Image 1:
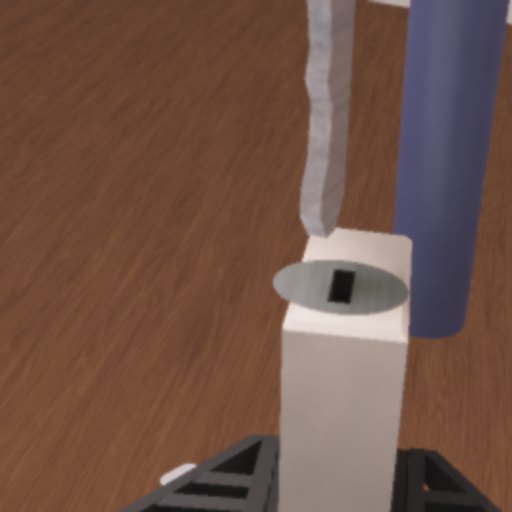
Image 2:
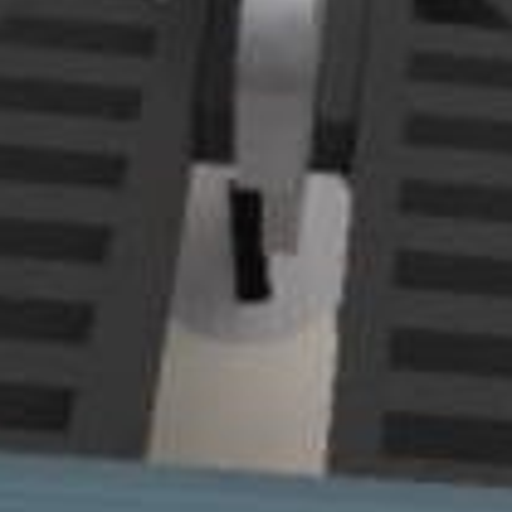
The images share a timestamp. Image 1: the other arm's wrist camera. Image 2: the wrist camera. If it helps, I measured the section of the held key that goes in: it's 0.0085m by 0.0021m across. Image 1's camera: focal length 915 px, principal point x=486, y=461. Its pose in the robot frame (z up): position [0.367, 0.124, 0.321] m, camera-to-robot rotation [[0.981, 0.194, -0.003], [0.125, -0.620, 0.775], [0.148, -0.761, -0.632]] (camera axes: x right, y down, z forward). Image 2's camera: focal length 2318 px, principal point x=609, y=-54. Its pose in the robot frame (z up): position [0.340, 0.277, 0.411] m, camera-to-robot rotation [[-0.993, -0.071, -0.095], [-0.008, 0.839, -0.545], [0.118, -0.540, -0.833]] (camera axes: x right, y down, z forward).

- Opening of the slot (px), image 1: x=341, y=286
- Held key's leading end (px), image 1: x=321, y=232
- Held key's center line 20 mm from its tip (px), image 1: x=330, y=24
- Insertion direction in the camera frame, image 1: [-0.14, 0.82, 0.55]
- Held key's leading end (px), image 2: x=288, y=207
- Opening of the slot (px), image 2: x=249, y=240
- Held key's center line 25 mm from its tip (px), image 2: x=293, y=46
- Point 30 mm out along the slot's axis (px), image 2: x=248, y=54
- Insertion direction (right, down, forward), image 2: [-0.13, 0.45, 0.88]
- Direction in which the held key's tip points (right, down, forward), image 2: [-0.13, 0.45, 0.88]
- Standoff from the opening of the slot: 5.7 mm
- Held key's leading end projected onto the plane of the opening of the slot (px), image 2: x=287, y=237
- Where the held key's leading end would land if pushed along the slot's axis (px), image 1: x=319, y=283

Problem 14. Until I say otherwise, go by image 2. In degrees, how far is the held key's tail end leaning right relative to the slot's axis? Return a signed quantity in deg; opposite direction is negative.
0

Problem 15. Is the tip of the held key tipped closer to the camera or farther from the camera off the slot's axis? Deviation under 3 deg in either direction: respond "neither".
neither

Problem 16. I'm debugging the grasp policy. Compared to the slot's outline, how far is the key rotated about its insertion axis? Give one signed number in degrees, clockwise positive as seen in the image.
12°

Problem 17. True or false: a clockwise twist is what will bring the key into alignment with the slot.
False

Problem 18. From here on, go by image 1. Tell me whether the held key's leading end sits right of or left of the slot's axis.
Left

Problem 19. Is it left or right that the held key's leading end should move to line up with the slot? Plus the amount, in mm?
Right, 2.4 mm
